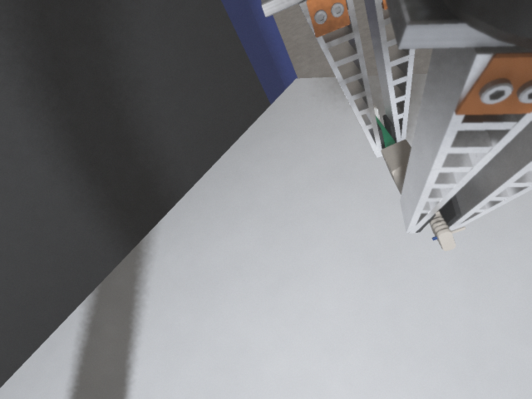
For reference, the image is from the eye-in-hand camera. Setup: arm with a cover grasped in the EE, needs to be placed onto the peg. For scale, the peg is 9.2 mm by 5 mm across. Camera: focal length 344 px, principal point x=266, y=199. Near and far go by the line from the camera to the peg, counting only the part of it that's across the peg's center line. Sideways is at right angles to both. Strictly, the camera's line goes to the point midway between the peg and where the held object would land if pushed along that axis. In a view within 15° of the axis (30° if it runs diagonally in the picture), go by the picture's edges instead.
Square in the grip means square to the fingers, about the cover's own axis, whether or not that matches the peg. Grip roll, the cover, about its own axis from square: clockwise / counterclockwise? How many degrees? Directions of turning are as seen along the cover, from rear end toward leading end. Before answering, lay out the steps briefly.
Across its leading end, its midline runs from x=385, y=162 to x=410, y=151
Square in the fingers, that would run from x=385, y=157 to x=411, y=157
So it's rolled about 28° counterclockwise
So: Counterclockwise, 28°

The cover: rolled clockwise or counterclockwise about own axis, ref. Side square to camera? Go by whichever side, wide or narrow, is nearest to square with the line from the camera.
Clockwise

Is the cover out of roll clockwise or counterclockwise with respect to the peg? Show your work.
Across its leading end, its midline runs from x=385, y=162 to x=410, y=151
Matched to the peg, that would run from x=385, y=161 to x=411, y=153
So it's rolled about 8° counterclockwise
So: Counterclockwise

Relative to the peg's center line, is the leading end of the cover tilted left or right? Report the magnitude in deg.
Right, 2°

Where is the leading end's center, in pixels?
x=398, y=157

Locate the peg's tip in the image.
x=391, y=148

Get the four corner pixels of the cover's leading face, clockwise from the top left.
x=380, y=149, x=405, y=138, x=415, y=164, x=390, y=174

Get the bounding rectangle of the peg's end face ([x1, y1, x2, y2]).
[386, 140, 397, 156]

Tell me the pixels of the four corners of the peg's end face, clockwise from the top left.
x=386, y=143, x=394, y=140, x=397, y=153, x=388, y=156

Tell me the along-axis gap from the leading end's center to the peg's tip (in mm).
12.3 mm

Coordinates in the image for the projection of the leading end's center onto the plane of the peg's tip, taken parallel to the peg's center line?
x=391, y=148
